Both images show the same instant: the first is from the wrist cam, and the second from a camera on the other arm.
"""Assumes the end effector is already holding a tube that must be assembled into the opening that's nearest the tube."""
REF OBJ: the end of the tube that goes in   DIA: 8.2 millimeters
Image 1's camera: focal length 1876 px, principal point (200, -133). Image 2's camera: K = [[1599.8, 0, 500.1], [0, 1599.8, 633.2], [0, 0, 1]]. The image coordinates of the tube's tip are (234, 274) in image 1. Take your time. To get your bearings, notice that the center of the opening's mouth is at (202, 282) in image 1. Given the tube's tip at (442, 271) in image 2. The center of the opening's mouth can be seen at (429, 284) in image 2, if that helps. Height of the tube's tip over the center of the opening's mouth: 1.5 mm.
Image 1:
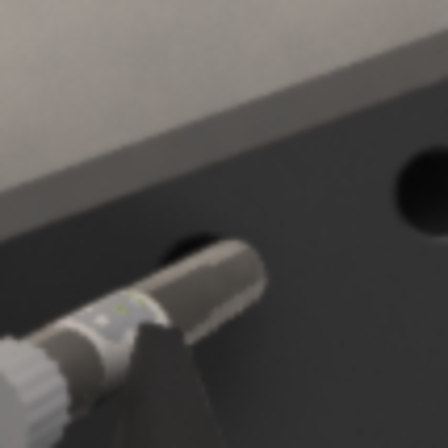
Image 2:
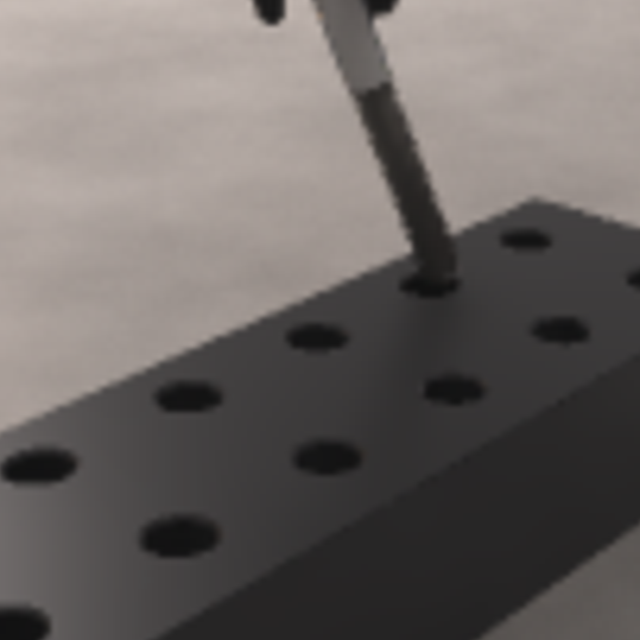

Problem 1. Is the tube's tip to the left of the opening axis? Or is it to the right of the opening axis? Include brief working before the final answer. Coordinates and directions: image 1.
Tip at (234, 274), opening at (202, 282)
Gap along the axis ≈ 1.5 mm
Pushed straight in, it lands at (233, 271)
Its miss has a component of 30.2 px right
Scale that way ≈ 8.41 px/mm
Offset = 30.2 / 8.41 = 3.6 mm
=> Right

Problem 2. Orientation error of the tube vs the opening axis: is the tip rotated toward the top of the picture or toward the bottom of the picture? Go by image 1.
Down

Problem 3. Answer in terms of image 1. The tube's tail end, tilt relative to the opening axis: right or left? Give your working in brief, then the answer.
Tip at (234, 274)
50 mm back along its center line: (93, 354)
If it were straight, that would be at (286, 389)
The difference has a component of 191.0 px left
At about 10.87 px/mm, that's 191.0 / 10.87 = 17.6 mm
Its tail end leans asin(17.6 / 50) = 21° that way, so its tip points right
=> Left

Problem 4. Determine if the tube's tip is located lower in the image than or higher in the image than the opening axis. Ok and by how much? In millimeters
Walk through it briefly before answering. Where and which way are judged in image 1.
Tip at (234, 274), opening at (202, 282)
Gap along the axis ≈ 1.5 mm
Pushed straight in, it lands at (233, 271)
Its miss has a component of 10.3 px toward the top of the picture
Scale that way ≈ 8.37 px/mm
Offset = 10.3 / 8.37 = 1.2 mm
=> 1.2 mm higher
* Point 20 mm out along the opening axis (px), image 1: (217, 322)
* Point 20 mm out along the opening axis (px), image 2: (429, 179)
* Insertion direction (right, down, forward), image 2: [-0.03, 0.82, 0.57]
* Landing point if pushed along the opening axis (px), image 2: (442, 278)

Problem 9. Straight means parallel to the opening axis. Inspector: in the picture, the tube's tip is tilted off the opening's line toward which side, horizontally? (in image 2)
Right

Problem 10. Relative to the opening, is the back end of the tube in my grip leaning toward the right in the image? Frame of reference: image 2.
No

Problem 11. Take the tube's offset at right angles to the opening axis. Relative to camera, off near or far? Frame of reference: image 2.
Far

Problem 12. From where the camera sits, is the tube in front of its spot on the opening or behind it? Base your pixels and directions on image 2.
behind
